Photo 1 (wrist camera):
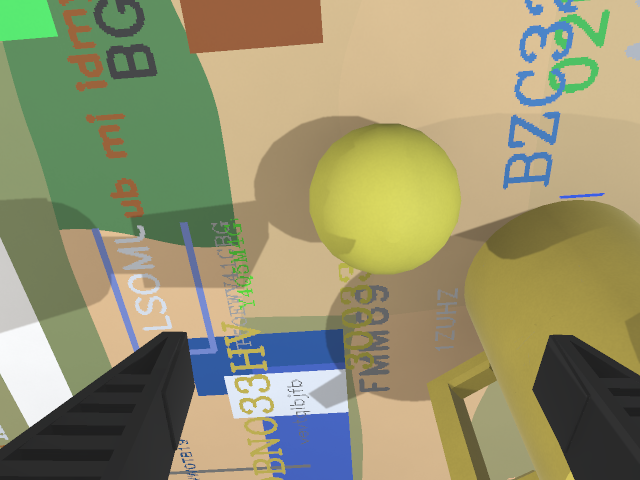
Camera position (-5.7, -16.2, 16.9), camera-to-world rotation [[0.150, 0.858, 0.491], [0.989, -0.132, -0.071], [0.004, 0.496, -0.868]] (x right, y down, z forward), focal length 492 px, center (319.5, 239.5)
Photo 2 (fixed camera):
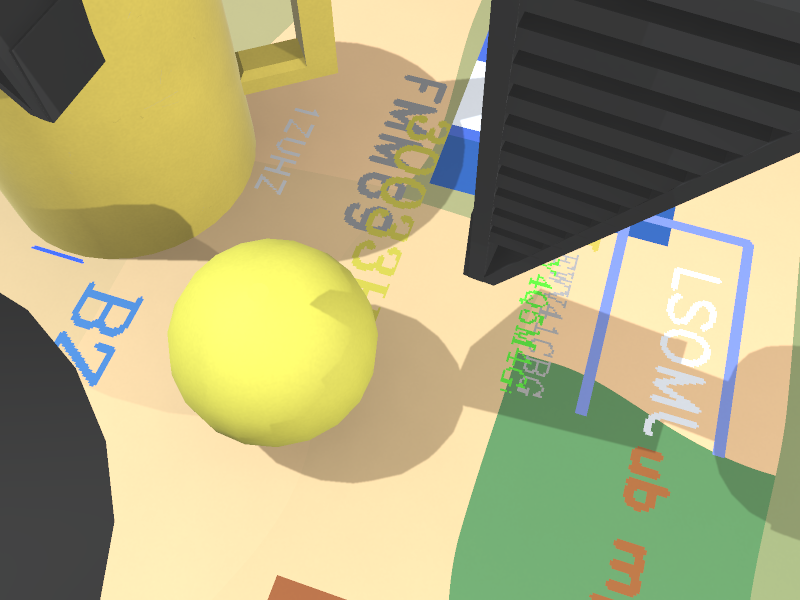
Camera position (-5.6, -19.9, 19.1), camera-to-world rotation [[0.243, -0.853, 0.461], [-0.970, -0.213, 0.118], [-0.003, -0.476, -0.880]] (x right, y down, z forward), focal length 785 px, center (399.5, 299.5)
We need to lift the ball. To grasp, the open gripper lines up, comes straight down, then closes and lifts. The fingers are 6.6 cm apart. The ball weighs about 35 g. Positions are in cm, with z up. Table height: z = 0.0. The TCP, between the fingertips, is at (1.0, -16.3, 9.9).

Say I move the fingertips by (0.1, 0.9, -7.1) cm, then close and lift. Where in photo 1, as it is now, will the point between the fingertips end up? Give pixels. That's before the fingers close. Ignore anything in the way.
(376, 199)

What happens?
It's held firmly, and lifts cleanly.
